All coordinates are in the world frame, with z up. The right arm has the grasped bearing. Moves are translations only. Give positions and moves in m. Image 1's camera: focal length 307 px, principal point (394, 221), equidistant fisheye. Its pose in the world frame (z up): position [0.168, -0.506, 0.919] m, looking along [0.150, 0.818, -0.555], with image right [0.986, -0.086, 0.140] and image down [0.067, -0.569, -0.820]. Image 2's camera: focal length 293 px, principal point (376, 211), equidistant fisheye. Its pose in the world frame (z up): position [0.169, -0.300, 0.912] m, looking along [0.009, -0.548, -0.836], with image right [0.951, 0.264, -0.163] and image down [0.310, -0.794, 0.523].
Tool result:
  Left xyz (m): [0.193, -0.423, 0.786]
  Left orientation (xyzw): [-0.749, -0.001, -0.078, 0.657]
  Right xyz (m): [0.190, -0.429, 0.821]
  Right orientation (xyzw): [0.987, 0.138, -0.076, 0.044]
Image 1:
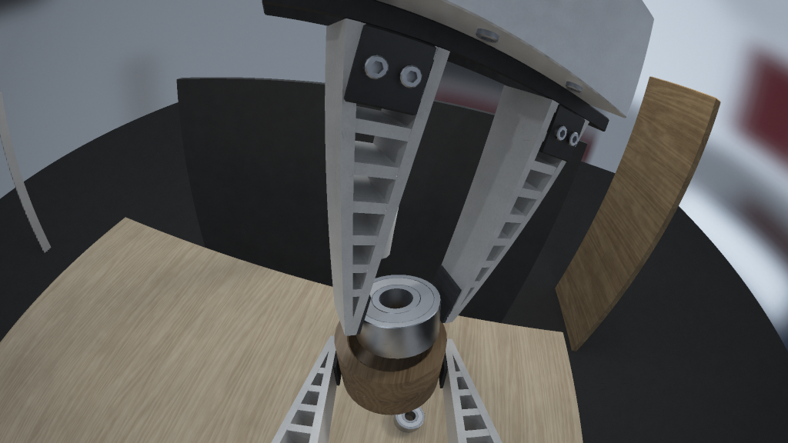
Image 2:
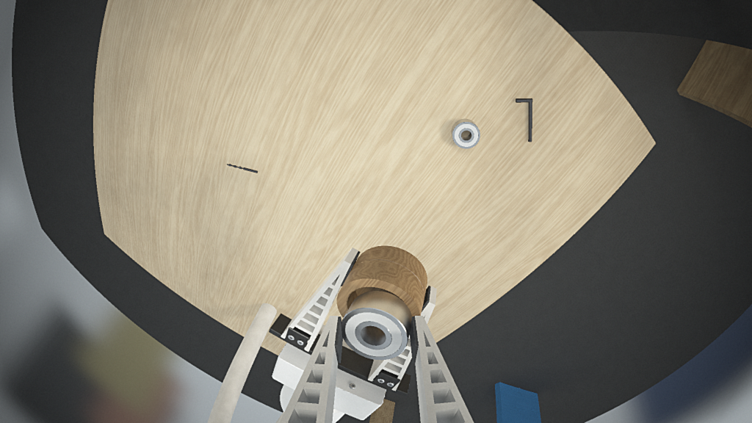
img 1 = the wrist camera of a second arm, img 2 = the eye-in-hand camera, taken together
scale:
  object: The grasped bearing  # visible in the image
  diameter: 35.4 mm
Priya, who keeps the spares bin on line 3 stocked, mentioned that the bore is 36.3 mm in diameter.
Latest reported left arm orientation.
[-0.749, -0.001, -0.078, 0.657]
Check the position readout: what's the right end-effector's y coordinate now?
-0.429 m
